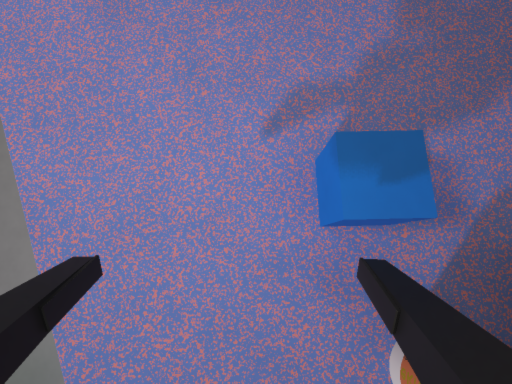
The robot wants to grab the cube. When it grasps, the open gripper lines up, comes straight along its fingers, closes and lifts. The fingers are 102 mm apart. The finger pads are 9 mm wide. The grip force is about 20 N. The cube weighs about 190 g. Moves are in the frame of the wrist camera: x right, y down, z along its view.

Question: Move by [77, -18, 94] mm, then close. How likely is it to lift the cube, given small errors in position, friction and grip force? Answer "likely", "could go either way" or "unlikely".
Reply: likely

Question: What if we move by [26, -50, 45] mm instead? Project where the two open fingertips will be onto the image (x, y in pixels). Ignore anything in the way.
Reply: [194, 155] and [371, 157]

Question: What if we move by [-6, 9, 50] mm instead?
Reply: [142, 255] and [313, 257]

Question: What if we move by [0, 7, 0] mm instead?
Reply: [101, 281] and [357, 283]

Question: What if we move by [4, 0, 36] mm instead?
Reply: [150, 245] and [338, 247]

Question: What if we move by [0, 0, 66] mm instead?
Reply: [162, 236] and [317, 237]

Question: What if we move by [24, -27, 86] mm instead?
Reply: [205, 194] and [343, 195]

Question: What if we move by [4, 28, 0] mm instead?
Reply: [111, 334] and [367, 337]
